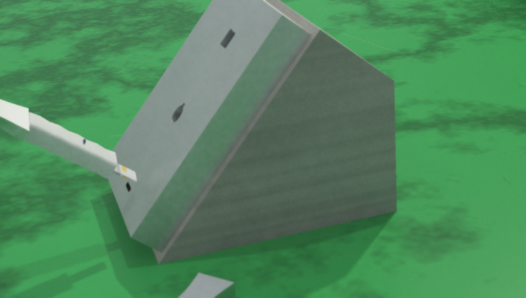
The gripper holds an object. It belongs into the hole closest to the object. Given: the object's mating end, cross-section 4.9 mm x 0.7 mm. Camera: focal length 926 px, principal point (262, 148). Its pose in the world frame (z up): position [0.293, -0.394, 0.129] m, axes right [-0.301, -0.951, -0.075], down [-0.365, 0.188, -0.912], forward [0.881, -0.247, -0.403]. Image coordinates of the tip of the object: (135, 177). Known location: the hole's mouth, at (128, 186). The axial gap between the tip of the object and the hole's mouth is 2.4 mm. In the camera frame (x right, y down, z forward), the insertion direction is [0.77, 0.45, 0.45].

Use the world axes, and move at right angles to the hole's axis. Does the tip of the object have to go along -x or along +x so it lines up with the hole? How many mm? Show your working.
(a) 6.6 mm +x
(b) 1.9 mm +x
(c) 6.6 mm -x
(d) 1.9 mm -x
Move down in the image ≈ 3.4 mm, along [-0.27, 0.63, -0.73]
Move farther from the camera ≈ 7.8 mm, along [0.96, 0.18, -0.20]
x: 3.4 × -0.27 + 7.8 × 0.96 = 6.6 mm
=> a

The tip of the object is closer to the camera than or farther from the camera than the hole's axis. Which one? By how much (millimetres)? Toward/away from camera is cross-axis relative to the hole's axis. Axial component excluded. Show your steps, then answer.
Tip at (135, 177), hole at (128, 186)
Gap along the axis ≈ 2.4 mm
Pushed straight in, it lands at (142, 181)
Its miss has a component of 9.8 px closer to the camera
Scale that way ≈ 1.25 px/mm
Offset = 9.8 / 1.25 = 7.8 mm
=> Closer, 7.8 mm

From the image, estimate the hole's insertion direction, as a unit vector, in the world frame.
[0.00, -0.76, -0.65]

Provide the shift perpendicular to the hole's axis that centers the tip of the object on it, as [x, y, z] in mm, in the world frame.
[6.6, 3.5, -4.0]

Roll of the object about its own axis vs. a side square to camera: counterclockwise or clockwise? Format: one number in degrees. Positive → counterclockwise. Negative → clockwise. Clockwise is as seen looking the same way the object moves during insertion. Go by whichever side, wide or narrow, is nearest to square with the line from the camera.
-28

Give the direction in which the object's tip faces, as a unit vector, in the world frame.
[0.06, -0.77, -0.63]

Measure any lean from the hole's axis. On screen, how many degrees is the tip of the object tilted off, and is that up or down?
2°, up
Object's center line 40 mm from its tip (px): (7, 116)
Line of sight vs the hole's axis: 69°
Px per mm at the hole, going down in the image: 3.5
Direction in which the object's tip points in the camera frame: [0.76, 0.41, 0.50]
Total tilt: 4°
